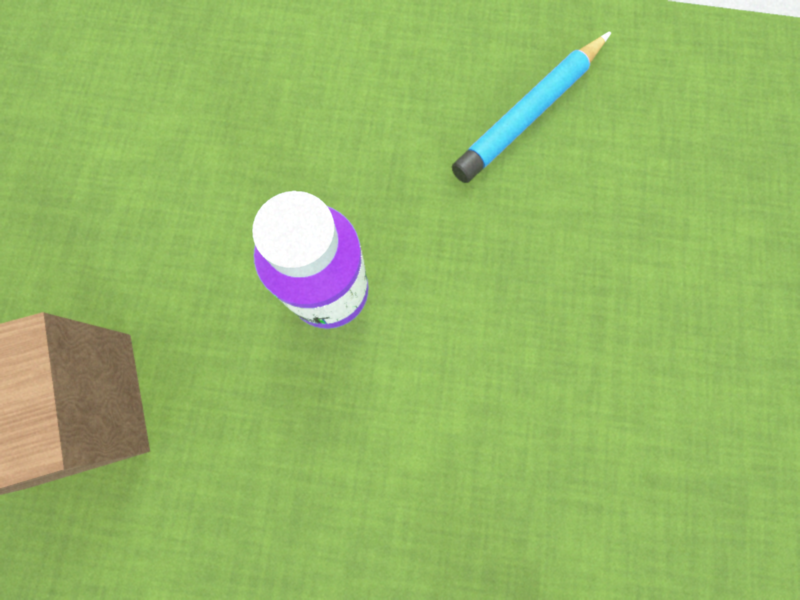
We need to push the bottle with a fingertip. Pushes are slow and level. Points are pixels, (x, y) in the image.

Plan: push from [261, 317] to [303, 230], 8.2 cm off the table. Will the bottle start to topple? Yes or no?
Yes
